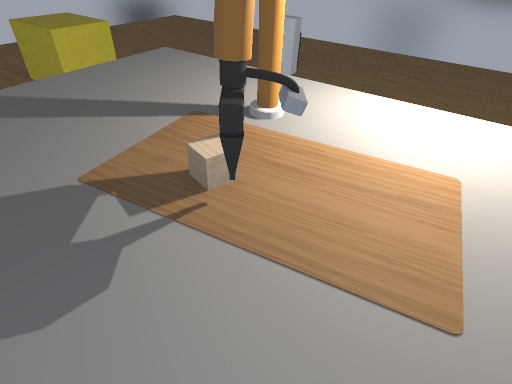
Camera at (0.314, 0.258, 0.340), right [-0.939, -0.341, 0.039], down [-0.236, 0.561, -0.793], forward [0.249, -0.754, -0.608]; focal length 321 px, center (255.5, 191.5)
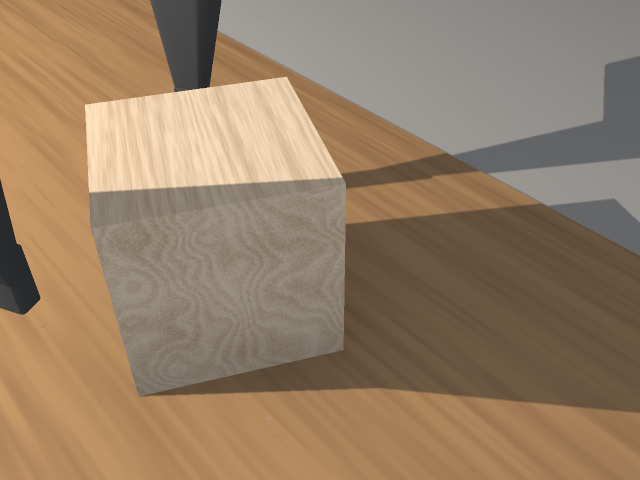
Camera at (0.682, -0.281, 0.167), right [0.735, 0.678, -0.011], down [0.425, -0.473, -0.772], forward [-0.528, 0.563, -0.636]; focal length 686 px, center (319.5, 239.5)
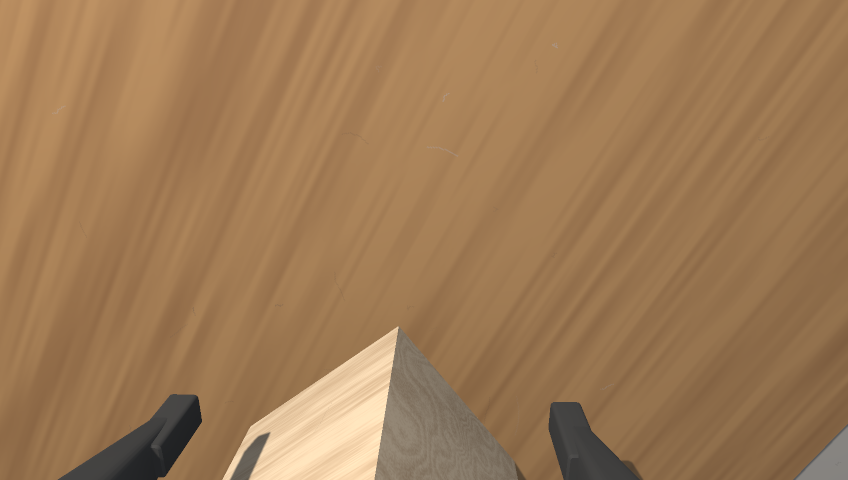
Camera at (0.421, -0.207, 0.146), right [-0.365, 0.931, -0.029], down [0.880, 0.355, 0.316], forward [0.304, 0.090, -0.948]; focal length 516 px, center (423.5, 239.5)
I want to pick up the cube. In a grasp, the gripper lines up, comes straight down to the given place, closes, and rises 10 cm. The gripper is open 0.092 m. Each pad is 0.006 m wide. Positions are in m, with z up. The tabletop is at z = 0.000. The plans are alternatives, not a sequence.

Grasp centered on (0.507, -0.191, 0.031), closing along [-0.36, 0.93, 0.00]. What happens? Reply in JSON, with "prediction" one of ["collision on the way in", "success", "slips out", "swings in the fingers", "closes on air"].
{"prediction": "slips out"}

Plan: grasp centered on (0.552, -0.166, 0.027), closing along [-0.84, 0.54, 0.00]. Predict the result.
It's held firmly, and lifts cleanly.

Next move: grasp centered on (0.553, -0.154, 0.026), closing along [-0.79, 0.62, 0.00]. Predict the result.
It's held firmly, and lifts cleanly.

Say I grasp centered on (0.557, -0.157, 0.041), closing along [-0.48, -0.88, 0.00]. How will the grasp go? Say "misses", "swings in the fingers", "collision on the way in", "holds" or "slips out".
collision on the way in
